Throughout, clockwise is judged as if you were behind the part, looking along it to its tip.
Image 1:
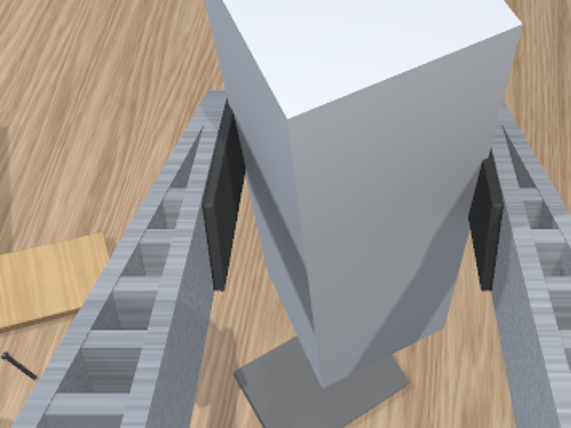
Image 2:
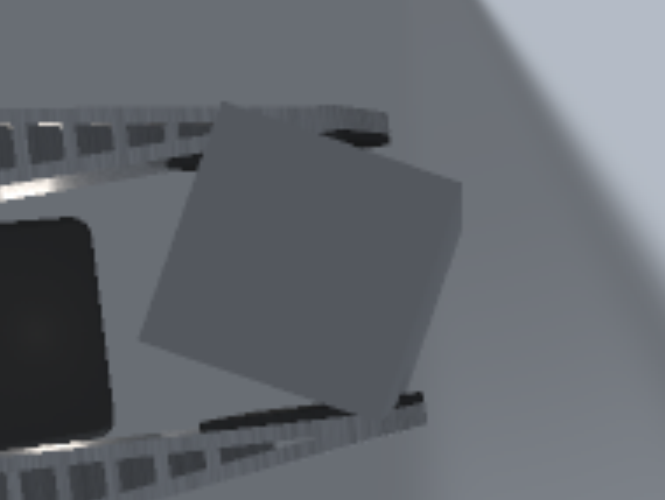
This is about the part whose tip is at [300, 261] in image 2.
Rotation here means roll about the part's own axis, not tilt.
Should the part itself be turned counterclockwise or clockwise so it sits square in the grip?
clockwise

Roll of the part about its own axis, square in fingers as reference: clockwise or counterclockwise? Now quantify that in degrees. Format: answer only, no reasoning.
counterclockwise, 26°

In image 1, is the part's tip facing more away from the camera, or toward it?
away

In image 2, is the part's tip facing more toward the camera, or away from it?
toward
